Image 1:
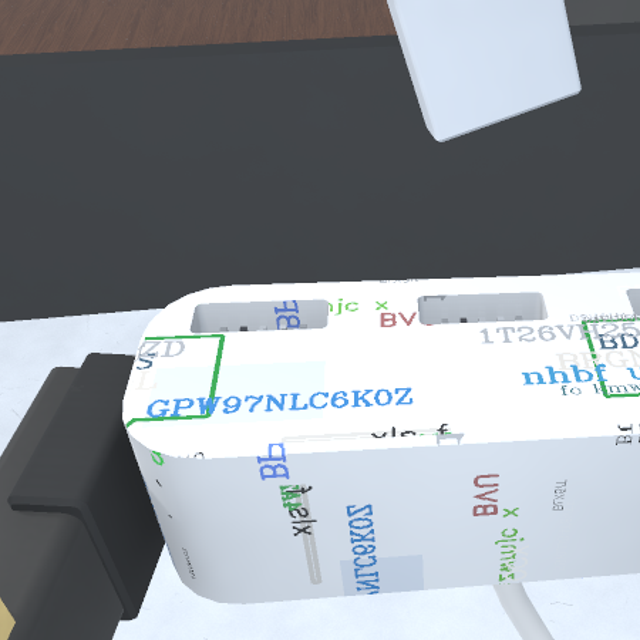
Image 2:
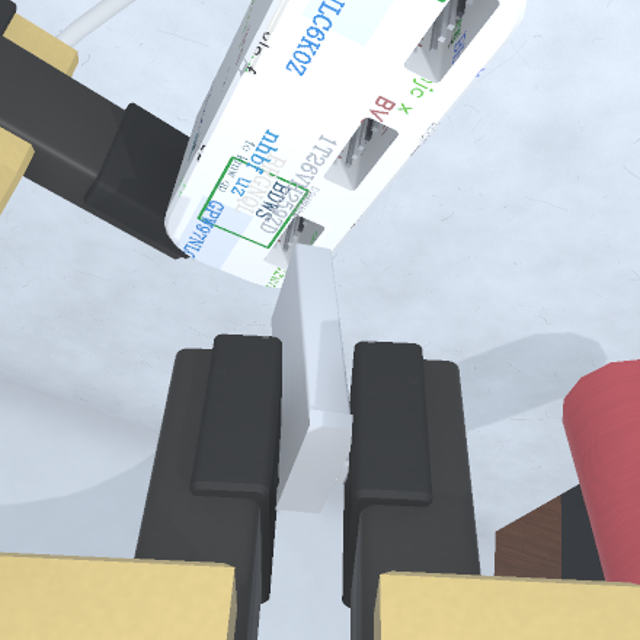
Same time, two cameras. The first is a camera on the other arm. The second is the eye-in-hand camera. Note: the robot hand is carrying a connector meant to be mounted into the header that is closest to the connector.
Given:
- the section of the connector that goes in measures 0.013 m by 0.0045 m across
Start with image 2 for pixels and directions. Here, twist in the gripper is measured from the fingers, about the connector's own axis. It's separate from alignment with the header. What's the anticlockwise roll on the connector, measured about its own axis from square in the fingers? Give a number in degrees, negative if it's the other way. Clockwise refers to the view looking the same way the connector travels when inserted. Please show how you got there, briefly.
Across its tip, its midline runs from (282, 282) to (317, 287)
Square in the fingers, that would run from (281, 285) to (318, 284)
So it's rolled about 13° clockwise
Answer: -13
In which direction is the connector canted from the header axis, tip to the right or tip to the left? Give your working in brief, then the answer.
Tip at (300, 285)
20 mm back along its center line: (310, 407)
If it were straight, that would be at (270, 426)
The difference has a component of 35.3 px to the right
At about 9.04 px/mm, that's 35.3 / 9.04 = 3.9 mm
Its tail end leans asin(3.9 / 20) = 11° that way, so its tip points to the left
Answer: left
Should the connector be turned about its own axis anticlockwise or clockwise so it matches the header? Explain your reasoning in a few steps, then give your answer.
Across its tip, its midline runs from (282, 282) to (317, 287)
Matched to the header, that would run from (283, 279) to (316, 290)
So it's rolled about 10° anticlockwise
Answer: clockwise
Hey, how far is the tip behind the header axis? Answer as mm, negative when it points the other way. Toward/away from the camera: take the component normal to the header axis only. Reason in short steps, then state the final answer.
Image 2: tip at (300, 285), header at (359, 156)
Image 1: tip at (504, 111), header at (482, 307)
Let g be the gap along the axis, d the offset away from image 2's camera, and s the offset to the right in image 2
s ≈ -4.4 mm
In image 2 it looks 16.4 mm out along the axis: 0.71 g + 0.7 d + 0.02 s = 16.4
In image 1 it looks 1.4 mm across the axis (right is positive): 0.91 d - 0.42 s = 1.4
Solving: g = 23.7 mm, d = -0.5 mm
Answer: -0.5
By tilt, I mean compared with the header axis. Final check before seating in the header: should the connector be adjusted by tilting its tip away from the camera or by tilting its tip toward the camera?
It should be adjusted by tilting its tip 13° toward the camera.
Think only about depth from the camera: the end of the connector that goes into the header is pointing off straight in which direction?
Away from the camera
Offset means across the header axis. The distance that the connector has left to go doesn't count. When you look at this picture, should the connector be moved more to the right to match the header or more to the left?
right
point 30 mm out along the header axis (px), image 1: (490, 14)
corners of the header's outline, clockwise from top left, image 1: (417, 296), (542, 291), (549, 319), (419, 324)
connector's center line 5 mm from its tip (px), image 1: (488, 52)
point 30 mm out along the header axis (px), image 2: (326, 337)
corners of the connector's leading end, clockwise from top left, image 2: (295, 241), (332, 247), (304, 324), (270, 319)
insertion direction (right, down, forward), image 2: [0.16, -0.86, 0.49]
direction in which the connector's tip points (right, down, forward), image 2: [-0.07, -0.75, 0.66]
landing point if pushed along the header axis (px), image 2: (328, 147)
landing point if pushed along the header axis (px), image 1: (495, 332)
